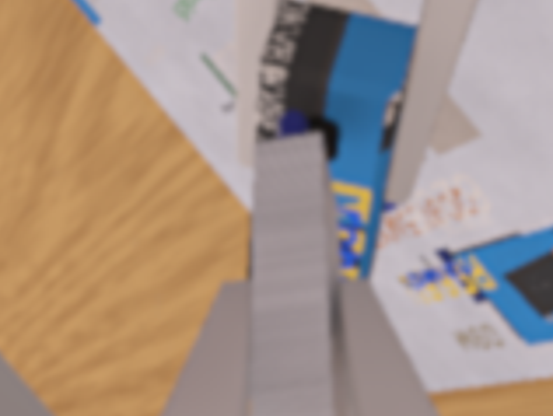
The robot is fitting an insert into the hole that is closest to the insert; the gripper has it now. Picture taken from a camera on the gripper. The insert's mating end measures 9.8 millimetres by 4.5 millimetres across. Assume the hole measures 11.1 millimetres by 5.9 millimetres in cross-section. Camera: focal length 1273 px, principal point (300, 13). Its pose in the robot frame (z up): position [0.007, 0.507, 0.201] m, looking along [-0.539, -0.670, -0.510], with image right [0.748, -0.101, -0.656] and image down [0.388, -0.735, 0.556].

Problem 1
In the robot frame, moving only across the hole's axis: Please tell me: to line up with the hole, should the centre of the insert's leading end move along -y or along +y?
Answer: -y
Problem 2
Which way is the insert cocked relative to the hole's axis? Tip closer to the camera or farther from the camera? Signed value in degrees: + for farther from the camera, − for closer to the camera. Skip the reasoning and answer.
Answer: 10.4
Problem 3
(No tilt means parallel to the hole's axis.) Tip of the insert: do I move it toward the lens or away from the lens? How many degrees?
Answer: Toward the lens, 10.4°
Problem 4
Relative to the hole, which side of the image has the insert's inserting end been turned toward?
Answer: Left
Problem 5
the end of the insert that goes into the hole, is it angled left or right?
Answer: left
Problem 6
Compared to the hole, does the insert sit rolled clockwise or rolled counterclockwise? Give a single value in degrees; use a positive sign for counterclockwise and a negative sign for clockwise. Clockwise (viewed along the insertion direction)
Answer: 15.5
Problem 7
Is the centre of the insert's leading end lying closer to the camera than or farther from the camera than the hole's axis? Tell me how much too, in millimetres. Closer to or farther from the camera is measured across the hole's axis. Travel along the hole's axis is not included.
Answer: closer, 1 mm
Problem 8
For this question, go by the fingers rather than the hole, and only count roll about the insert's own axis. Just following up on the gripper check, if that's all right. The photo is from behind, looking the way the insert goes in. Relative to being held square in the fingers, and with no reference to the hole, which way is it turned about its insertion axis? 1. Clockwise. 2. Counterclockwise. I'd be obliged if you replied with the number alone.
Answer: 2
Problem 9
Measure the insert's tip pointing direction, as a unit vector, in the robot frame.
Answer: [-0.68, -0.10, -0.73]
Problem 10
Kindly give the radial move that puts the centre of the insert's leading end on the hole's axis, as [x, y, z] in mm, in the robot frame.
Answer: [3.3, -2.0, -1.7]
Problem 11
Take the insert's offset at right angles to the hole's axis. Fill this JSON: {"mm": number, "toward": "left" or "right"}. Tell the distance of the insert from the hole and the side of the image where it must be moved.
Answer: {"mm": 4, "toward": "right"}
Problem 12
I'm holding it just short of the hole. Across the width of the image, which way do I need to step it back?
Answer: To the right.
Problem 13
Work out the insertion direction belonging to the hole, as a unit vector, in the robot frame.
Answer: [-0.46, 0.00, -0.89]
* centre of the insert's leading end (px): (295, 132)
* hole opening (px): (320, 139)
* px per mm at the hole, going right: 6.3
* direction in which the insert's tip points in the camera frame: [-0.02, -0.60, 0.80]
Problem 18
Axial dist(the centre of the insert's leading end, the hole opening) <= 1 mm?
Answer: yes
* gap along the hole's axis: 1 mm
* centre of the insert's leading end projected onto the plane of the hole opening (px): (296, 128)
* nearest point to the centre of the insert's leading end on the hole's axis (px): (319, 144)
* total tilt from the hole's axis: 16.9°
